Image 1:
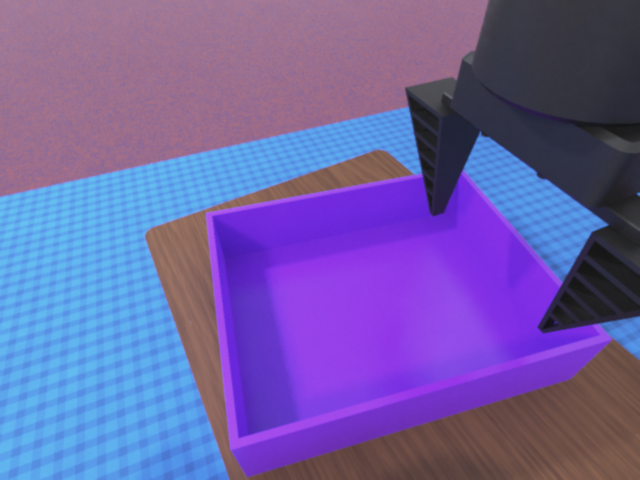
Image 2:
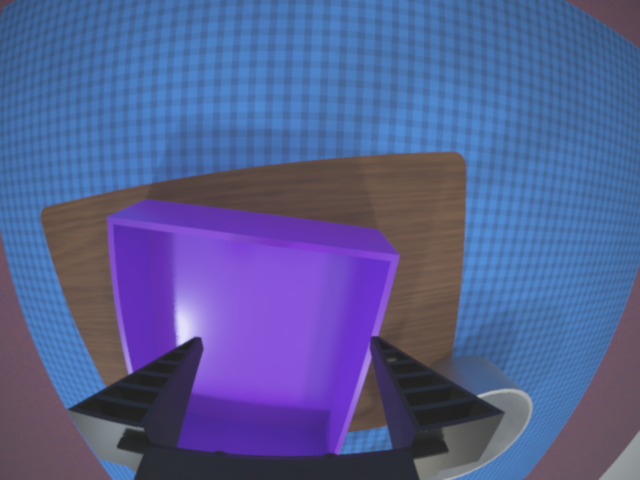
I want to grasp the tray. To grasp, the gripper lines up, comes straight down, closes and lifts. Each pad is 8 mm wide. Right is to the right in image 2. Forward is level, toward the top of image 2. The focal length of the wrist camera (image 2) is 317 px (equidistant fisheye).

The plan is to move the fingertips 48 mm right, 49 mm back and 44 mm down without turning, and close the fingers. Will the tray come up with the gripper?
Yes.

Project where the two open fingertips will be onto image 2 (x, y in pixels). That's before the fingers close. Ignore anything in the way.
(294, 361) and (415, 354)

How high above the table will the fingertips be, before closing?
26 mm

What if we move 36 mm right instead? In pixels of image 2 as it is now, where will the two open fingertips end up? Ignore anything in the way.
(266, 344) and (431, 337)

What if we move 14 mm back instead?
(207, 362) and (368, 361)

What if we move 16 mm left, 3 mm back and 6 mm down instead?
(180, 339) and (339, 342)

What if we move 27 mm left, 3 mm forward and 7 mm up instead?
(153, 343) and (320, 349)

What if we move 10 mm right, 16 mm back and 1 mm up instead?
(224, 367) and (385, 365)

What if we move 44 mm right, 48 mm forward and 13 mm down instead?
(279, 251) and (448, 248)

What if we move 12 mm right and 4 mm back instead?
(225, 349) and (391, 346)

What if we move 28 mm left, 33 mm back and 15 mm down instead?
(177, 367) and (317, 372)
